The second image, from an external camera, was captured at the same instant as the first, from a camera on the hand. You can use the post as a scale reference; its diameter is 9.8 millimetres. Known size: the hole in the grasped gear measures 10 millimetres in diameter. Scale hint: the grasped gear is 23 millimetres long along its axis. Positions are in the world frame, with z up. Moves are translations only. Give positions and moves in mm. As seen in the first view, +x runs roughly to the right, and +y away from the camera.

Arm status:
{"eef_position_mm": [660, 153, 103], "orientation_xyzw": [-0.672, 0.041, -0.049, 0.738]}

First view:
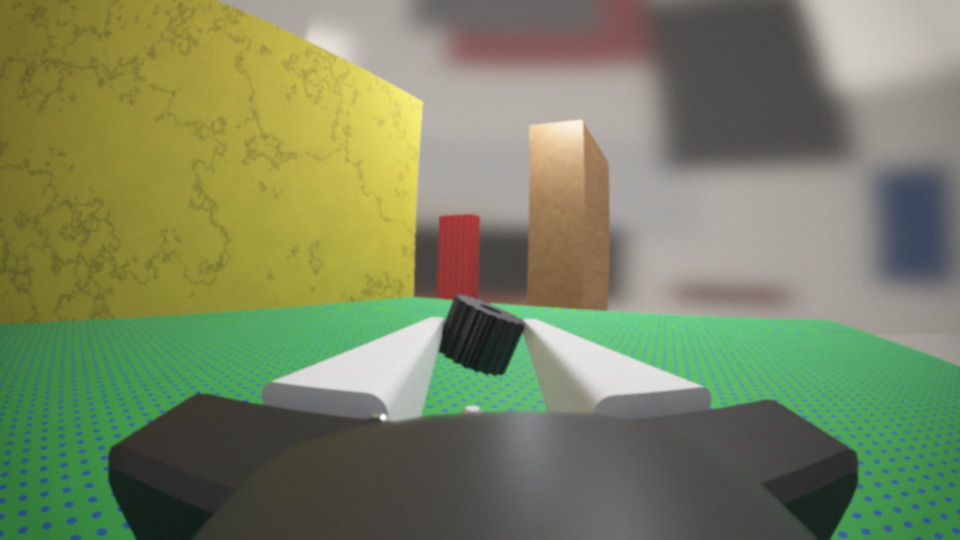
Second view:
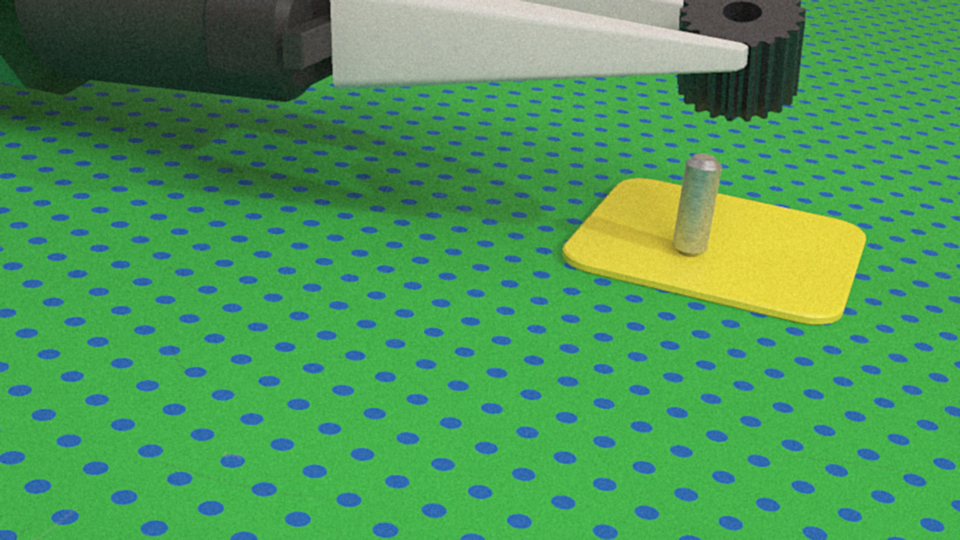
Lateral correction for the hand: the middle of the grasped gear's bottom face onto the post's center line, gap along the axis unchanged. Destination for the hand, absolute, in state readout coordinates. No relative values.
[661, 148, 103]
